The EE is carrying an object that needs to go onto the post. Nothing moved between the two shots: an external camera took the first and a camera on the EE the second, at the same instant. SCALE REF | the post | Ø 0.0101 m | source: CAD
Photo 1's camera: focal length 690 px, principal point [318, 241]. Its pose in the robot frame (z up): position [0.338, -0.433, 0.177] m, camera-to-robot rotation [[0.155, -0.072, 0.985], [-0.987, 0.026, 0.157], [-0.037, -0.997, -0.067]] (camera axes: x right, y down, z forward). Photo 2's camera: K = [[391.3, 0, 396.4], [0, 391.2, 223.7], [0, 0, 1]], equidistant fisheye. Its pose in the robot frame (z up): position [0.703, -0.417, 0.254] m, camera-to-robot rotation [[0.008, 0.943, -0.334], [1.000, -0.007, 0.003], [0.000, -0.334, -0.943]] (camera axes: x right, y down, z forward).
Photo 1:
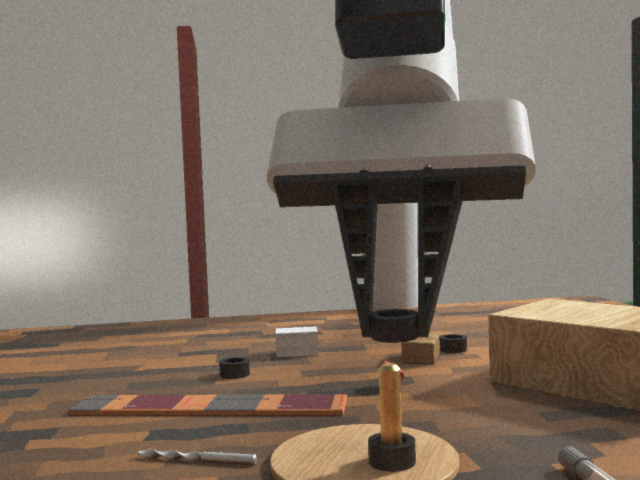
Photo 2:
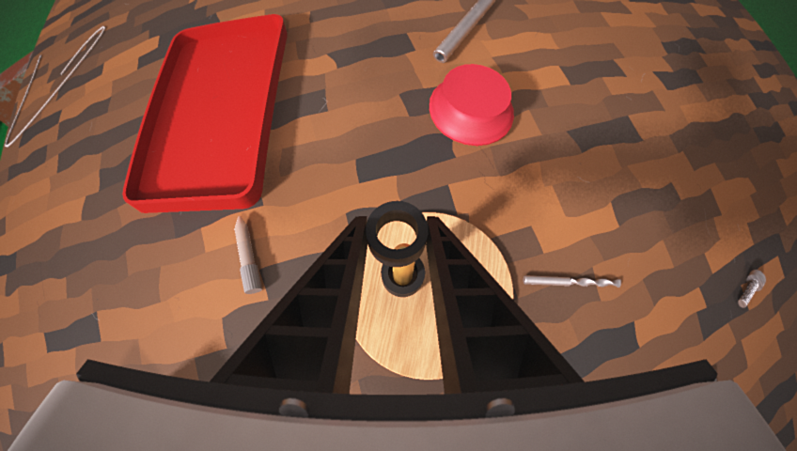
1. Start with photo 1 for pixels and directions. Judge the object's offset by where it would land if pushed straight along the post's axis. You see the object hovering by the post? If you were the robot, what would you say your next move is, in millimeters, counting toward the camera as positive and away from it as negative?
-2.1 mm
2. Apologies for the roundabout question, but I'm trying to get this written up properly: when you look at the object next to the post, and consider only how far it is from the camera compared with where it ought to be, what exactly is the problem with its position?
It's too close to the camera
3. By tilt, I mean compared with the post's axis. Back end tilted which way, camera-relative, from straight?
Toward the camera.
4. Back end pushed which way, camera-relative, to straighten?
Away from the camera.
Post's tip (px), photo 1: [389, 364]
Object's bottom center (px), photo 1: [394, 336]
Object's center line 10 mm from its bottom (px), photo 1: [394, 316]
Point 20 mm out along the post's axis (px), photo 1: [387, 322]
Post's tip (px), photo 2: [404, 253]
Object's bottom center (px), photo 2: [396, 239]
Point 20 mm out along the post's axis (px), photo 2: [405, 239]
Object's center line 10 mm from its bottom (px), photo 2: [397, 230]
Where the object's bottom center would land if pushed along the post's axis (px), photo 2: [396, 249]
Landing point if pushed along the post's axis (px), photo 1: [395, 365]
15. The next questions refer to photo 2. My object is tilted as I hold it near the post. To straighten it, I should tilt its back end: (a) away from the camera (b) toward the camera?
b
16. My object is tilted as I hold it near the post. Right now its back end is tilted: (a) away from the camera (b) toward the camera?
a
